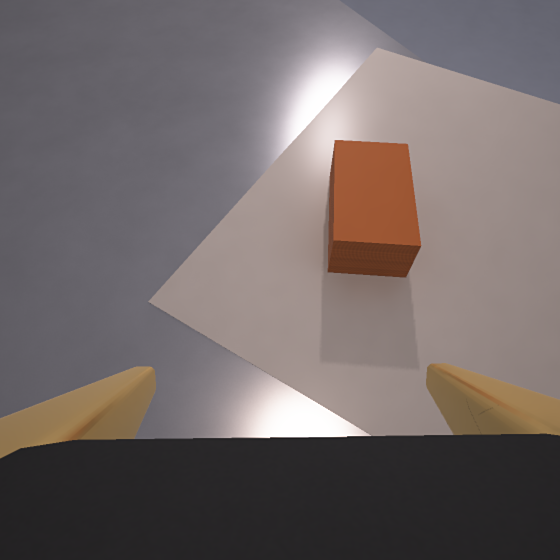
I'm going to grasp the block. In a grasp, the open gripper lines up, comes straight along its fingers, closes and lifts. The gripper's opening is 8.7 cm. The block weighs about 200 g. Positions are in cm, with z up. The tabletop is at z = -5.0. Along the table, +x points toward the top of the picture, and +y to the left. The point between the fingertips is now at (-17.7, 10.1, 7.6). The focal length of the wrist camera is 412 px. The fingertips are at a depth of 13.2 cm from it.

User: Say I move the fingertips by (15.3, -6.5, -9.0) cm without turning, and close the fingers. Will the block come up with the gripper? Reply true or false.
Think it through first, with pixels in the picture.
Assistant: Open fingertips: (315, 210) and (439, 209)
Their height above the table: 3.6 cm
Way in: clear.
The fingers overlap it by 0.8 cm from their tips.
Width at the pads: 5.7 cm
Once gripped, the pads press on it about 5° from head-on.
Weight: about 200 g
Center of mass: (369, 206)
The pads can hold that.
Answer: true

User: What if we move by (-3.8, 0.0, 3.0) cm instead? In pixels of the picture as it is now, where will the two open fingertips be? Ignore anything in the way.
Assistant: (89, 506) and (504, 500)

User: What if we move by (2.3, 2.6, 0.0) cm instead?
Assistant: (91, 315) and (339, 313)

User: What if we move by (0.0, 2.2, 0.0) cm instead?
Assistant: (87, 378) and (358, 375)

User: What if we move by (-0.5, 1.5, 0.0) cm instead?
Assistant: (106, 393) and (382, 390)
